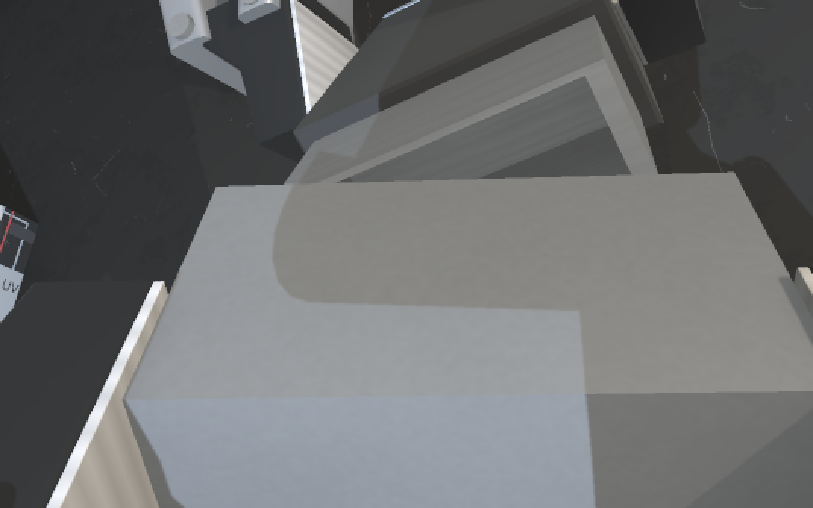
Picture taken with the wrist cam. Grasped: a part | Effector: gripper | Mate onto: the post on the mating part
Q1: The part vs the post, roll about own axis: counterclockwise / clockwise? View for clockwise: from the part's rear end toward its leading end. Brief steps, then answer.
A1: Across its leading end, its midline runs from [234, 263] to [720, 252]
Matched to the post, that would run from [271, 337] to [708, 165]
So it's rolled about 25° clockwise
So: Clockwise
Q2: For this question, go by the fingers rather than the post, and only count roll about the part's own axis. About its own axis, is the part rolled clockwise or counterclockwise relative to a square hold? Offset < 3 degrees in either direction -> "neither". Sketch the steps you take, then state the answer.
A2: Across its leading end, its midline runs from [234, 263] to [720, 252]
Square in the fingers, that would run from [234, 263] to [720, 252]
So it's rolled about 0°
So: neither
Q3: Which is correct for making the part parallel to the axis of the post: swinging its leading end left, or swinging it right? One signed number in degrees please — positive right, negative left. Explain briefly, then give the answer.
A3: Leading end at [473, 258]
20 mm back along its center line: [479, 437]
If it were straight, that would be at [449, 401]
The difference has a component of 37.1 px right
At about 14.0 px/mm, that's 37.1 / 14.0 = 2.6 mm
Its rear end leans asin(2.6 / 20) = 7° that way, so its leading end points left
So: 7
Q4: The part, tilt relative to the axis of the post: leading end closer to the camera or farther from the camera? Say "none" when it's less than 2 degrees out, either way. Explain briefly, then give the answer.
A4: If it were straight, the part would be seen about 31° from end-on
It's seen about 40° from end-on
Its rear end leans 40 - 31 = 9° farther from the camera, so its leading end points closer to the camera
So: Closer
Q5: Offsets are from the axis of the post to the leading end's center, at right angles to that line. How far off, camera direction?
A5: 1.7 mm too close to the camera.
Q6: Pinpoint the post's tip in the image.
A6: [456, 191]
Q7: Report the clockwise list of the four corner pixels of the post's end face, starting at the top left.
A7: [270, 203], [604, 58], [659, 178], [331, 304]
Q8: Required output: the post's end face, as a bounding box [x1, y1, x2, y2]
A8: [270, 58, 659, 304]
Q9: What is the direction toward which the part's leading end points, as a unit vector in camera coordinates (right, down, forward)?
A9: [0.03, -0.49, 0.87]
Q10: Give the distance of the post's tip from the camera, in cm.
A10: 9.3 cm
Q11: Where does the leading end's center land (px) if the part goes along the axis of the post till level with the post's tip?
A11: [485, 183]
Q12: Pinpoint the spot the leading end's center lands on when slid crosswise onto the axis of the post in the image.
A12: [438, 267]
